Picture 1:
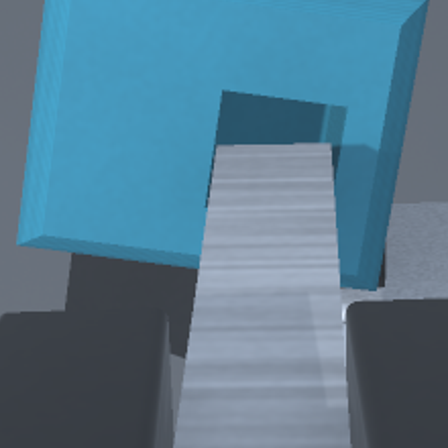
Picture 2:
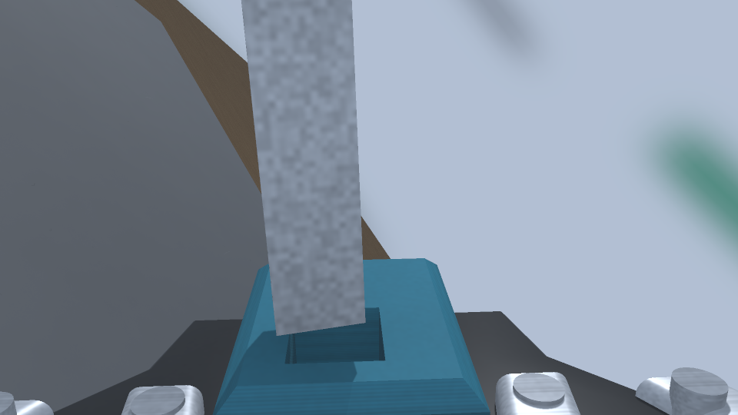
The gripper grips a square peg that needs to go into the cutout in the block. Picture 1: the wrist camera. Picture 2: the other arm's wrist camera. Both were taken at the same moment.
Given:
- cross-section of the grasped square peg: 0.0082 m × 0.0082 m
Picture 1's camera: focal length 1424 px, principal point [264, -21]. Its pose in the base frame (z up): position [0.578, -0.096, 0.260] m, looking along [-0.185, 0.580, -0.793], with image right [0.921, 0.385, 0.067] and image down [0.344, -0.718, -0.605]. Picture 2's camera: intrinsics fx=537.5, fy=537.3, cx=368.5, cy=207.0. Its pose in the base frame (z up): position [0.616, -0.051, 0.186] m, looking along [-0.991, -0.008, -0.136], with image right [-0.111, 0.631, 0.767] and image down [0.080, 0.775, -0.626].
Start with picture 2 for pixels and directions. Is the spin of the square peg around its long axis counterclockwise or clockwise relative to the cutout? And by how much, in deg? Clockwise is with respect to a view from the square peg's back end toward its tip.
Counterclockwise, 9.9°
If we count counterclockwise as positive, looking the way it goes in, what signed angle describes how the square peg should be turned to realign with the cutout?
-9.9°
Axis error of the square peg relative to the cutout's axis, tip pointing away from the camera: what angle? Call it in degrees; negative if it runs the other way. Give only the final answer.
-2.2
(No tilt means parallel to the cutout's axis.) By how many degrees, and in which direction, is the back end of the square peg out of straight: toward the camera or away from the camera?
2.2°, away from the camera
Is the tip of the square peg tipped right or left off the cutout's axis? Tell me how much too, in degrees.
Right, 1.4°
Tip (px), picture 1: [275, 197]
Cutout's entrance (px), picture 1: [275, 157]
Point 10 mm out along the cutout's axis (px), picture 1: [279, 210]
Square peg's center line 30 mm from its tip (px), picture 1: [267, 429]
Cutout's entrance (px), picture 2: [335, 333]
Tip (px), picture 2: [316, 307]
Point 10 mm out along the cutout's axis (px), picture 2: [332, 243]
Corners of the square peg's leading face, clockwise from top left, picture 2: [271, 294], [349, 283], [365, 322], [276, 335]
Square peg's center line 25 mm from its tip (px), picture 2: [296, 43]
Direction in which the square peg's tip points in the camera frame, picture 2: [0.04, 0.95, 0.32]
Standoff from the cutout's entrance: 3 mm
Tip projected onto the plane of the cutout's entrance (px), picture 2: [317, 334]
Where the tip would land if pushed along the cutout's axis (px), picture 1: [274, 181]
